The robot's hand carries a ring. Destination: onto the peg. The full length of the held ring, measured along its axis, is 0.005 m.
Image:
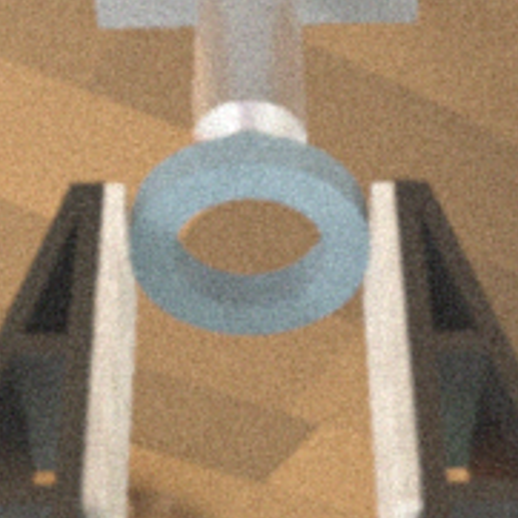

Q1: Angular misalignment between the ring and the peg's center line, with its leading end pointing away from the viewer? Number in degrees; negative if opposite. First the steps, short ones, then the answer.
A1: If it were straight, the ring would be seen about 47° from end-on
It's seen about 44° from end-on
Its back end leans 47 - 44 = 3° toward the viewer, so its leading end points away from the viewer
So: 3
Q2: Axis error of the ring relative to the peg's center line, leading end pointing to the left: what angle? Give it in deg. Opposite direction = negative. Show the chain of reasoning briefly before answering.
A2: Leading end at x=249, y=222
10 mm back along its center line: x=250, y=295
If it were straight, that would be at x=249, y=298
The difference has a component of 0.5 px to the right
At about 10.56 px/mm, that's 0.5 / 10.56 = 0.0 mm
Its back end leans asin(0.0 / 10) = 0° that way
So: 0
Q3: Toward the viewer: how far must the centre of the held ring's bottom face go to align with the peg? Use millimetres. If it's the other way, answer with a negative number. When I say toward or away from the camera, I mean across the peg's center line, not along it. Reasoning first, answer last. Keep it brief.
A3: Leading end at x=249, y=222, peg at x=249, y=157
Gap along the axis ≈ 11.7 mm
Pushed straight on, it lands at x=248, y=140
Its miss has a component of 16.9 px toward the viewer
Scale that way ≈ 6.84 px/mm
Offset = 16.9 / 6.84 = 2.5 mm
So: -2.5
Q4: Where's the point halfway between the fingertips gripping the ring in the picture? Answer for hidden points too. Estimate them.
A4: x=249, y=242
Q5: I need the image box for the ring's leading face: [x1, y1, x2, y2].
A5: [130, 132, 367, 303]
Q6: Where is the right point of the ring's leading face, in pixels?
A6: x=367, y=220
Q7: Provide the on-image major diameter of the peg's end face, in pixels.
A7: 78 px
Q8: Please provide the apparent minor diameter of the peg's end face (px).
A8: 55 px
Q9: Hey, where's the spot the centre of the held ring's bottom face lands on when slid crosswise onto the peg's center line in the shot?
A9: x=250, y=238
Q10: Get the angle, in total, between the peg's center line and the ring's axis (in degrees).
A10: 3°
